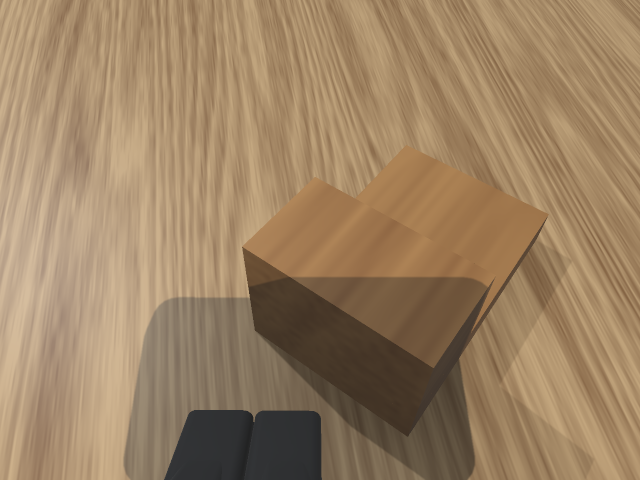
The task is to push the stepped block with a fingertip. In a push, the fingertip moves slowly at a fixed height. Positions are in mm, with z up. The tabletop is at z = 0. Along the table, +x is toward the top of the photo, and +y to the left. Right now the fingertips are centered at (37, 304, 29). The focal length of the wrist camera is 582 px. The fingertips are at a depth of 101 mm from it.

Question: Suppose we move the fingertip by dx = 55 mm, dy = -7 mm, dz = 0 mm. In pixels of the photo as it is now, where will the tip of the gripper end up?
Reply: (300, 215)

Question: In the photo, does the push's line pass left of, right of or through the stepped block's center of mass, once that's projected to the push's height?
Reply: Left of it

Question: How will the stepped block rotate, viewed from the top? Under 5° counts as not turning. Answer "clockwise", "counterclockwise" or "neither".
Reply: clockwise

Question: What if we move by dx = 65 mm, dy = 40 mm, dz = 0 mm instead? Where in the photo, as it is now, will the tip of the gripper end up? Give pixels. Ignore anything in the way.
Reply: (106, 180)

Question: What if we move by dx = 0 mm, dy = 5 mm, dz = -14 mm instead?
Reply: (232, 478)

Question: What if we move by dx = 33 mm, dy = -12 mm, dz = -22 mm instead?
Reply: (322, 346)

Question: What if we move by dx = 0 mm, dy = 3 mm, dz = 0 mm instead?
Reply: (238, 455)

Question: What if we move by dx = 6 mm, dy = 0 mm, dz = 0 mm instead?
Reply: (257, 419)
